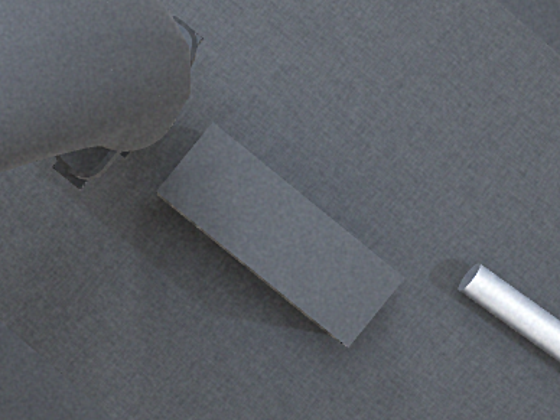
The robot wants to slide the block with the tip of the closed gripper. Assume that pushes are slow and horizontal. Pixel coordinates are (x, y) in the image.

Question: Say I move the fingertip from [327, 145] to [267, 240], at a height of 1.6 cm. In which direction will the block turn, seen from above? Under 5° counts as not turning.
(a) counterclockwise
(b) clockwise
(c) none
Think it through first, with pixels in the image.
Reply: In the image, it goes mostly down.
The center of mass is at [274, 234].
The push's line passes through the center of mass.
Pushing down, through the center of mass, slides it with almost no turn.
Answer: c
